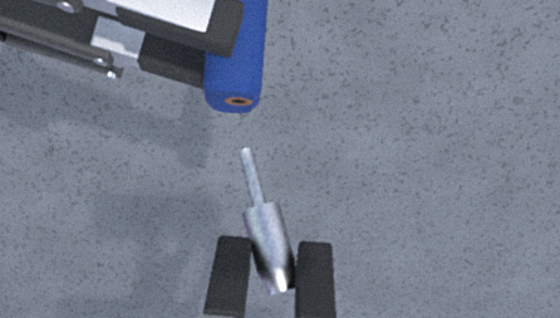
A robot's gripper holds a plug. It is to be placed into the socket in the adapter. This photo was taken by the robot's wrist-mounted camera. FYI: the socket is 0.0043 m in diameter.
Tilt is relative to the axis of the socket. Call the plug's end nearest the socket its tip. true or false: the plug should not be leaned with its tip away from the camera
true
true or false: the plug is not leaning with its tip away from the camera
false
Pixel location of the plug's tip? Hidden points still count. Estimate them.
(244, 148)
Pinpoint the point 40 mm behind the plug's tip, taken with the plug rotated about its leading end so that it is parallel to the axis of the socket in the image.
(234, 291)
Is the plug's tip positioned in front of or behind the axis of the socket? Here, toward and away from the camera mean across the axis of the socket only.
In front
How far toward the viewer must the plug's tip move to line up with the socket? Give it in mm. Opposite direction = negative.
-4.7
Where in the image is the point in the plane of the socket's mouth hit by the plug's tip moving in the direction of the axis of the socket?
(248, 97)
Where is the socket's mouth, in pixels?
(238, 101)
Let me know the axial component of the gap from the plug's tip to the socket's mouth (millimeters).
14.2 mm
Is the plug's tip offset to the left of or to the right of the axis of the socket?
Right
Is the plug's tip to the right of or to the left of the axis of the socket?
Right
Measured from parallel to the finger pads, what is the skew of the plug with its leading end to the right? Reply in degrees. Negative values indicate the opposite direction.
-19
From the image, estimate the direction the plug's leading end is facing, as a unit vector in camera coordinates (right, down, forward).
[-0.25, -0.96, 0.14]
